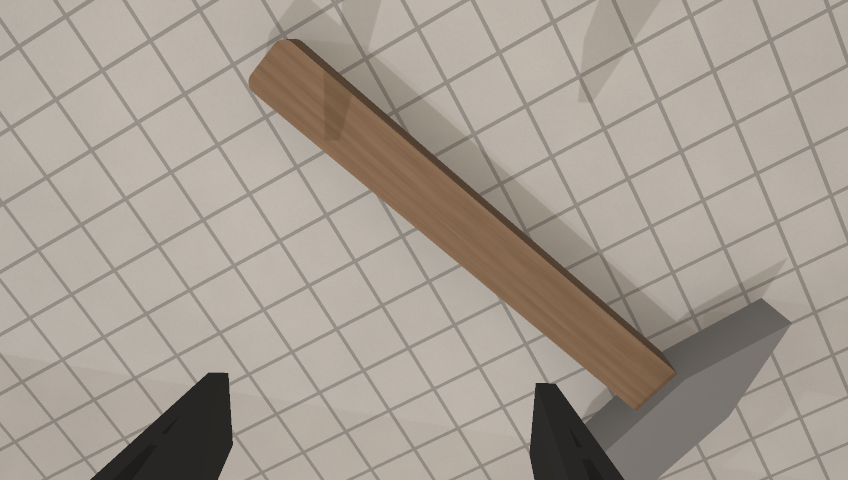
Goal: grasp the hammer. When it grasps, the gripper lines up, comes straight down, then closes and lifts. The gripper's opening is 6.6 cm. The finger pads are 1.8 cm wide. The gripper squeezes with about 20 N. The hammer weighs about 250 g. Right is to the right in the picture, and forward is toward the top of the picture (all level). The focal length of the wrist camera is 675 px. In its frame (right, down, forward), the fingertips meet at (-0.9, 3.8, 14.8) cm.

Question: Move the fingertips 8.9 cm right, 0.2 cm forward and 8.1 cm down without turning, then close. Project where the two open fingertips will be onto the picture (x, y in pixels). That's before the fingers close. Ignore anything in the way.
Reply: (568, 274) and (768, 281)

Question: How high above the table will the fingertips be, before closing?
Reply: 0.9 cm

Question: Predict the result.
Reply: A finger hits the hammer on the way in.

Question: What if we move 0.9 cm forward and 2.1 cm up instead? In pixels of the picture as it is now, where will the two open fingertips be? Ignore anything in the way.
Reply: (194, 424) and (550, 436)

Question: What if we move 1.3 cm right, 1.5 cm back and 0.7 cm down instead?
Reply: (298, 448) and (579, 457)

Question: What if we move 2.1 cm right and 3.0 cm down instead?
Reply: (342, 347) and (595, 355)

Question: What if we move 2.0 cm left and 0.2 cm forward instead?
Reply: (140, 399) and (442, 409)

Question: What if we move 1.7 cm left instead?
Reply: (155, 409) and (456, 418)
